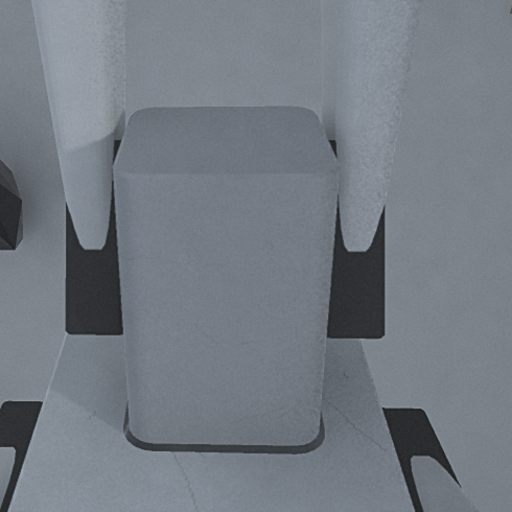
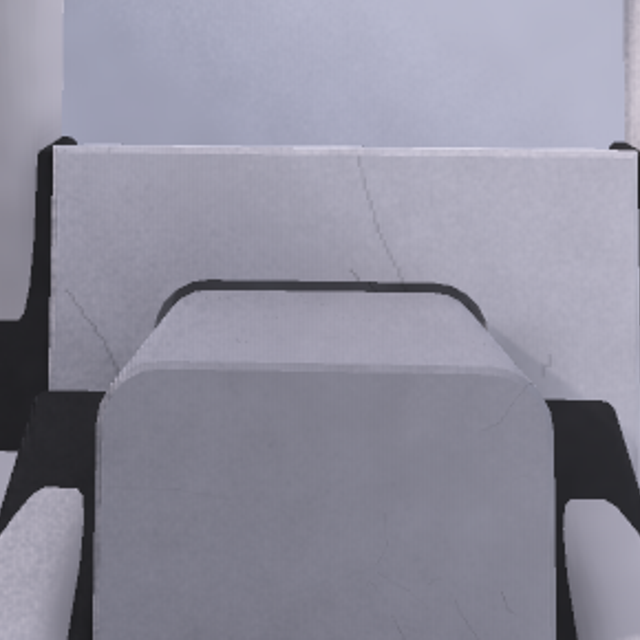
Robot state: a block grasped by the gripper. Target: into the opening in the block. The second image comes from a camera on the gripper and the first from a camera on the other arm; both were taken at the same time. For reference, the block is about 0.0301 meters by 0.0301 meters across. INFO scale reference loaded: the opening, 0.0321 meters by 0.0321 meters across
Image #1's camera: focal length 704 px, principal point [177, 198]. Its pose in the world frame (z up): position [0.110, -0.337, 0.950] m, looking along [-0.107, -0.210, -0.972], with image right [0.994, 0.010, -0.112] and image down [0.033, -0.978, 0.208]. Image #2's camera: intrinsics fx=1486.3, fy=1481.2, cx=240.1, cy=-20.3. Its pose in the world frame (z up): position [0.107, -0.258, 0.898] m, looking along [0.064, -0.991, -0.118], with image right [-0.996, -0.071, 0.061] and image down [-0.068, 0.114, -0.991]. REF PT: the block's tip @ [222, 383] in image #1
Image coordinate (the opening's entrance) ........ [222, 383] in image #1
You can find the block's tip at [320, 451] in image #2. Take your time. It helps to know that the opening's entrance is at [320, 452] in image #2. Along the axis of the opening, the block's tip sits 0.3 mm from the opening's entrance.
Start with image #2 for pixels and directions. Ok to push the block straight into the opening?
Yes. It's lined up and straight, so slide it straight in.
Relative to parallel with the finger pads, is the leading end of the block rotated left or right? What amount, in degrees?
0°
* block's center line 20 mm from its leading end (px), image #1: [223, 283]
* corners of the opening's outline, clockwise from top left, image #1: [139, 328], [304, 330], [330, 455], [119, 450]
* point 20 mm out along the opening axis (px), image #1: [223, 284]
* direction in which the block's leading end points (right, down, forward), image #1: [0.02, 0.91, 0.41]
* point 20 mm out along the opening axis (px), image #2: [319, 503]
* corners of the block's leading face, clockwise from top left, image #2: [169, 293], [473, 297], [475, 613], [165, 605]
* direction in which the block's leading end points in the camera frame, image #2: [0.05, 0.10, 0.99]
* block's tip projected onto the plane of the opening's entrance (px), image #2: [320, 450]
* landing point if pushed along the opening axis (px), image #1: [222, 384]
